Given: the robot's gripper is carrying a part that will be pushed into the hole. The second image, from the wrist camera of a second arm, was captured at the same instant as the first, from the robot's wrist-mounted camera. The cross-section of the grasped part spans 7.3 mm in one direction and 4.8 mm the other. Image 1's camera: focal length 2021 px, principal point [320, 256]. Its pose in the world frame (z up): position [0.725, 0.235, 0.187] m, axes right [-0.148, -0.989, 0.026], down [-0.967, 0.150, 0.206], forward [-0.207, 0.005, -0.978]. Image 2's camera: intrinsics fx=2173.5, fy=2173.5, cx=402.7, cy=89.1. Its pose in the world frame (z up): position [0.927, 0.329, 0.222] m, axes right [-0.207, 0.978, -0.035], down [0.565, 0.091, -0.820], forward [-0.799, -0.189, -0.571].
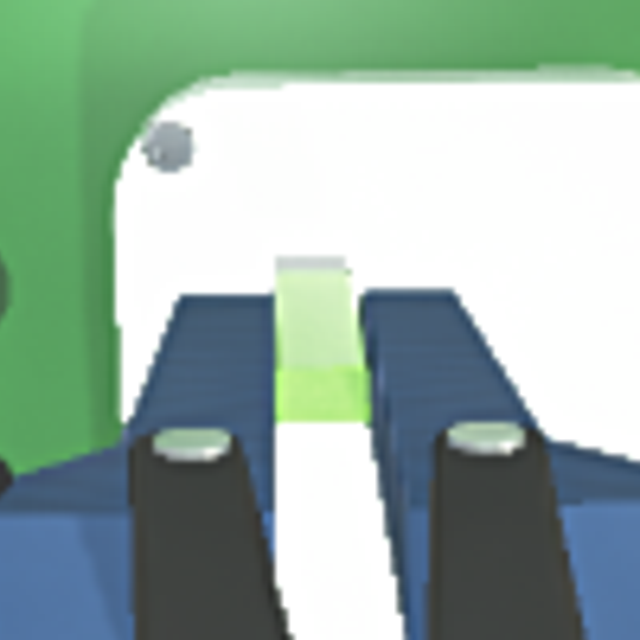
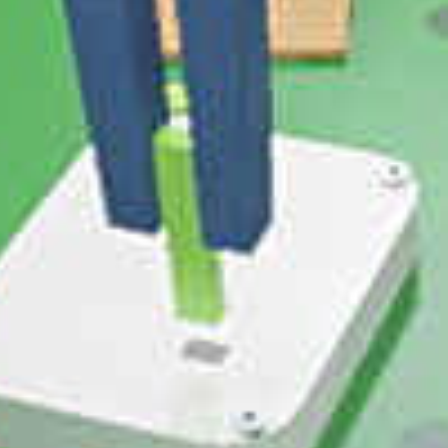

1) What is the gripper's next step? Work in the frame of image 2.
It's lined up and straight, so guide it straight in.
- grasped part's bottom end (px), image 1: [312, 296]
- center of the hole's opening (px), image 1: [311, 278]
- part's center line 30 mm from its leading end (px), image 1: [321, 381]
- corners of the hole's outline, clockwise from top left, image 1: [271, 252], [350, 251], [350, 303], [272, 304]
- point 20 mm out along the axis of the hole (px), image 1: [316, 326]
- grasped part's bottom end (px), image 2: [201, 314]
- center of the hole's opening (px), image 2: [205, 351]
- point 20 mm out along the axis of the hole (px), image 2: [193, 253]
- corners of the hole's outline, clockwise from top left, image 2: [189, 335], [234, 345], [221, 367], [175, 357]
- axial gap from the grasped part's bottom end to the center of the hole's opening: 7.5 mm
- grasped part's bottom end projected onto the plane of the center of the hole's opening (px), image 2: [205, 350]
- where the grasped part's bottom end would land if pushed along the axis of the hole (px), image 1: [311, 279]
